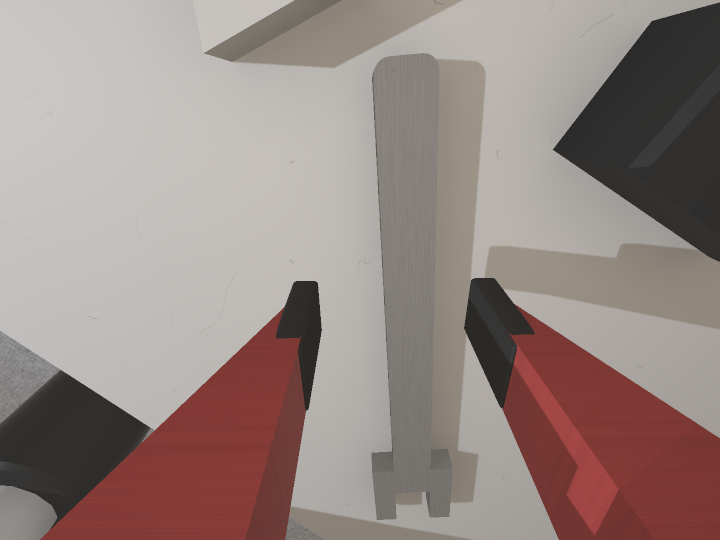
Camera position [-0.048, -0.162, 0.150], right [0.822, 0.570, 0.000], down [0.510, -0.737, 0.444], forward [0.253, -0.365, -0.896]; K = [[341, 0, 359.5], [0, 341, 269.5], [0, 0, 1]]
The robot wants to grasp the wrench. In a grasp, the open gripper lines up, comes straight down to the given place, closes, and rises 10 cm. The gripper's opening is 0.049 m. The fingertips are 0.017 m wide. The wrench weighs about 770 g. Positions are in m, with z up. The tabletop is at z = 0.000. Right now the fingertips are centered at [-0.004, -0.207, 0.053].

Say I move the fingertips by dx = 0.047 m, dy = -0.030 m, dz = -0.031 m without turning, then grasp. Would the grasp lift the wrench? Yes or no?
No

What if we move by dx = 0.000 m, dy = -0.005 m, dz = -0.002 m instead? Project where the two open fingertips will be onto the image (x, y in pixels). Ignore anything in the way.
[312, 313] and [454, 311]

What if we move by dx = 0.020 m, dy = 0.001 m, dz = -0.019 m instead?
[368, 304] and [491, 302]

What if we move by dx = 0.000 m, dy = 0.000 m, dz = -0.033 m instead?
[328, 264] and [444, 262]

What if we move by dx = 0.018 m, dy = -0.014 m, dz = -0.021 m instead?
[344, 324] and [461, 322]

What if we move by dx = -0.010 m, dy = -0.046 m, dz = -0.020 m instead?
[248, 344] and [362, 342]

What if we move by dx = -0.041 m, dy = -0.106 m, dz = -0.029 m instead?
[143, 385] and [242, 383]

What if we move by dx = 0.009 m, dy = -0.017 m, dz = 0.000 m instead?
[316, 352] and [452, 350]
